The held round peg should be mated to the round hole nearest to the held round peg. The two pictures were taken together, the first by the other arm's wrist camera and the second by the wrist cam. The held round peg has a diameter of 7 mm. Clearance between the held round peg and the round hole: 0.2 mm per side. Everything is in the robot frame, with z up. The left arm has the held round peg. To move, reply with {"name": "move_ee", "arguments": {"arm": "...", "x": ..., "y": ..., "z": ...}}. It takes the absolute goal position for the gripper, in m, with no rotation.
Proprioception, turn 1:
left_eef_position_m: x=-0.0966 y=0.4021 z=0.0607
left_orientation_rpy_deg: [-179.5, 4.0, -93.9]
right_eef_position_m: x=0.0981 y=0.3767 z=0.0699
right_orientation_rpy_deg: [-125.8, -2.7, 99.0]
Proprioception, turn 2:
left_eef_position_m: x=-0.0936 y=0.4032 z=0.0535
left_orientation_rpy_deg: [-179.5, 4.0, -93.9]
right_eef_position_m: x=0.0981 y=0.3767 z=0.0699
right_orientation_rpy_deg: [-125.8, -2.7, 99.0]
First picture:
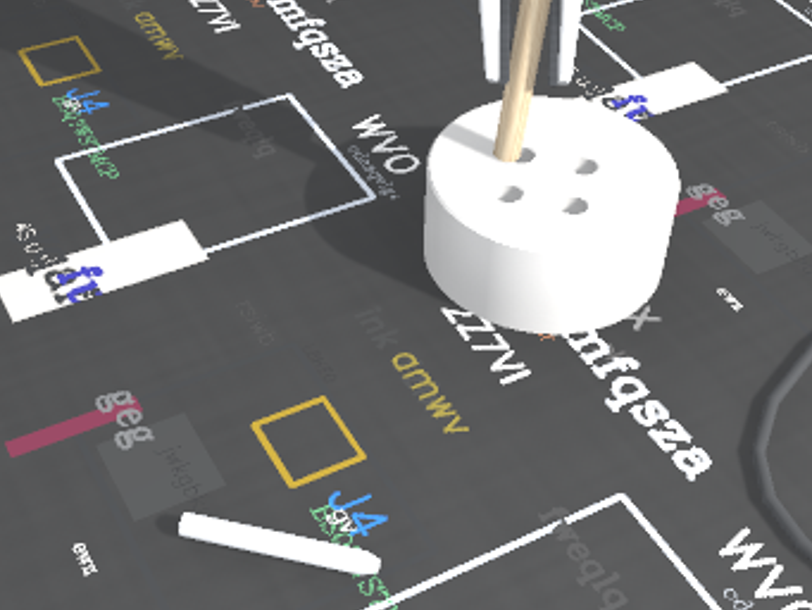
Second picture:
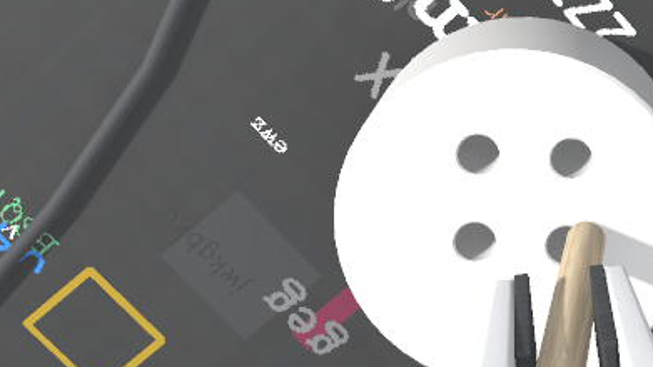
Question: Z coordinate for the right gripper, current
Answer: 0.0699 m
